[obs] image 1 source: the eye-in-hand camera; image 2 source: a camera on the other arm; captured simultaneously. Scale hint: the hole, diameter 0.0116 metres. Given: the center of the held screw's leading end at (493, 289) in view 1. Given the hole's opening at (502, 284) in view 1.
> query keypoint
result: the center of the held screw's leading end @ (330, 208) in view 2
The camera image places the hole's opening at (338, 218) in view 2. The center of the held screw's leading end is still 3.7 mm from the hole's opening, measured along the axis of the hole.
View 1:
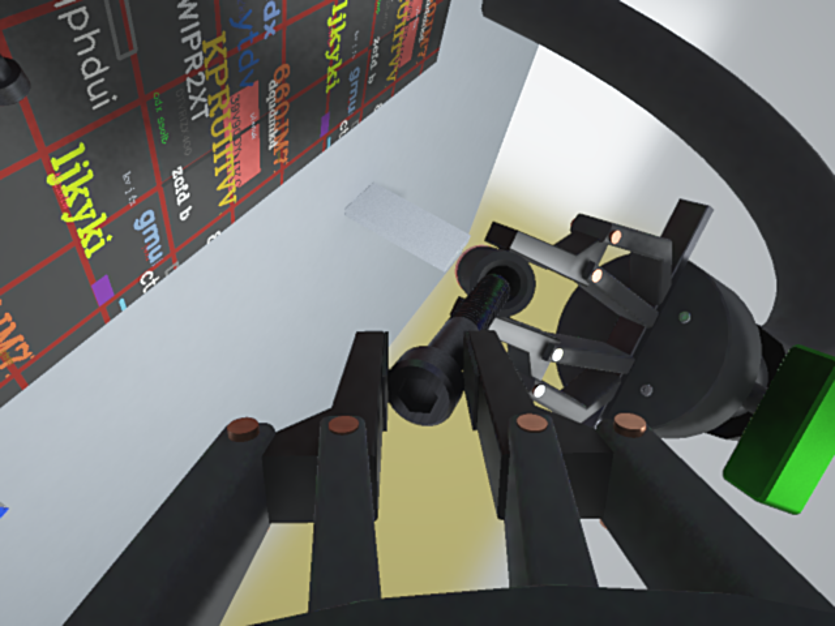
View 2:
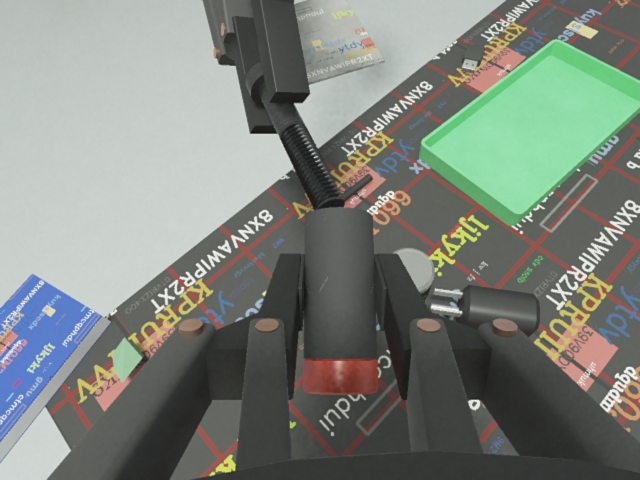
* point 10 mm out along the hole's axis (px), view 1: (509, 288)
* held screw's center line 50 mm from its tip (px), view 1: (438, 367)
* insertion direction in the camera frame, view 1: [-0.03, -0.16, 0.99]
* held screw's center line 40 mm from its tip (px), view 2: (286, 118)
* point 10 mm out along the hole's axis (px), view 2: (338, 186)
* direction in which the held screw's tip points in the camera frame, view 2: [0.37, 0.80, -0.46]
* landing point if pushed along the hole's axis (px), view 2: (331, 220)
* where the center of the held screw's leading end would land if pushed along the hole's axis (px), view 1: (491, 287)

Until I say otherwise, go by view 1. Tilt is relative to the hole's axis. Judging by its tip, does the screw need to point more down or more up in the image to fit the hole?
down

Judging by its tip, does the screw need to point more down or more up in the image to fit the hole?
down

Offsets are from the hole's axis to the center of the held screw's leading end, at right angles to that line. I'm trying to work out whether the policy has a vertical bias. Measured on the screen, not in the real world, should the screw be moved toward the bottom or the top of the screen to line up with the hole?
Top

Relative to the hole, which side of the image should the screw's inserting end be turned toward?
Left

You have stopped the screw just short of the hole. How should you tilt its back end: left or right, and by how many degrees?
Right, 22°
